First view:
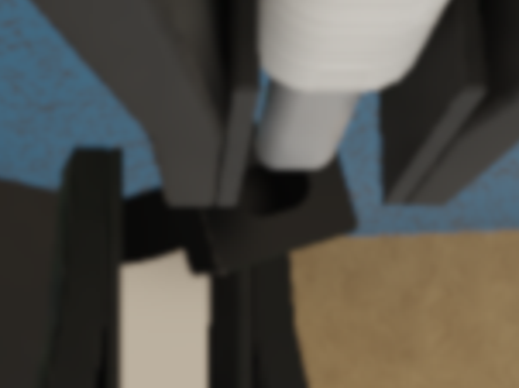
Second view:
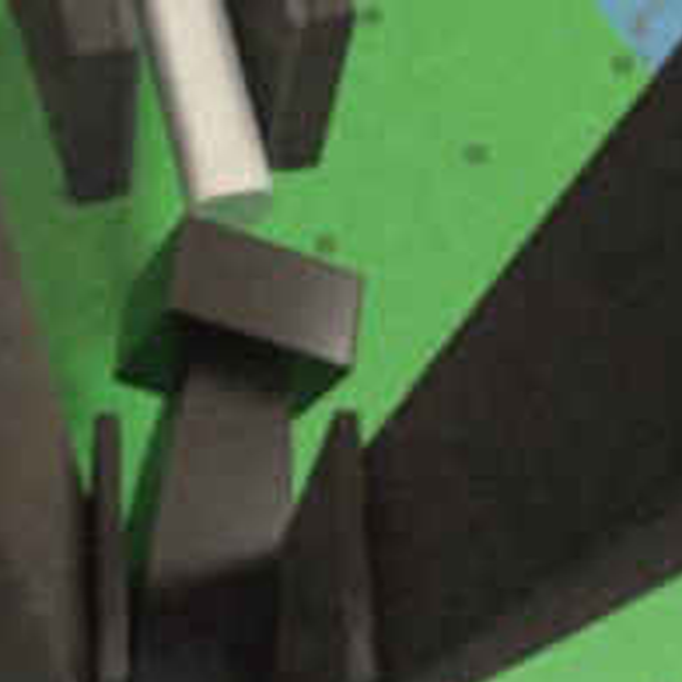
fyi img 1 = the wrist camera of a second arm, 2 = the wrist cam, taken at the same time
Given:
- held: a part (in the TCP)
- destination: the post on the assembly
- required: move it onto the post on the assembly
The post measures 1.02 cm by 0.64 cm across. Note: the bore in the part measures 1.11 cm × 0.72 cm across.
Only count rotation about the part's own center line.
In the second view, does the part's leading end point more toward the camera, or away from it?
away

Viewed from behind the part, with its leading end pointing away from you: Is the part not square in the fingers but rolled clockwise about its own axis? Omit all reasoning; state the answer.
yes
